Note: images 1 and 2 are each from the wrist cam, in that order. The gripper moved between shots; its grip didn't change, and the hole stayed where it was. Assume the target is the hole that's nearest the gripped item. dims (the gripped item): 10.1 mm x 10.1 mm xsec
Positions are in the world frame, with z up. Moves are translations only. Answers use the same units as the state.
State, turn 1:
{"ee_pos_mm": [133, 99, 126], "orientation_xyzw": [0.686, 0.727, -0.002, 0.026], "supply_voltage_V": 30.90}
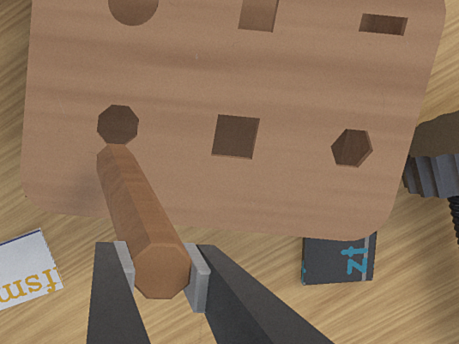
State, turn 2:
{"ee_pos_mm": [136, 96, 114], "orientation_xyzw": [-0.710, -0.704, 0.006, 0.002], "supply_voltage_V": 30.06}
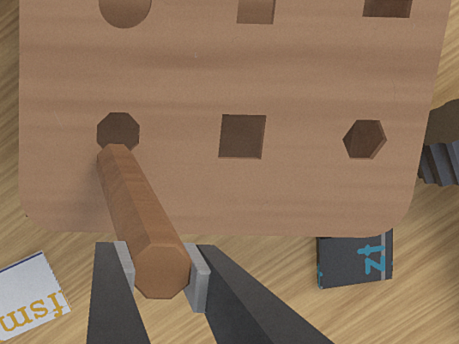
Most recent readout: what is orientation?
[-0.710, -0.704, 0.006, 0.002]

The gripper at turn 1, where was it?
[133, 99, 126]
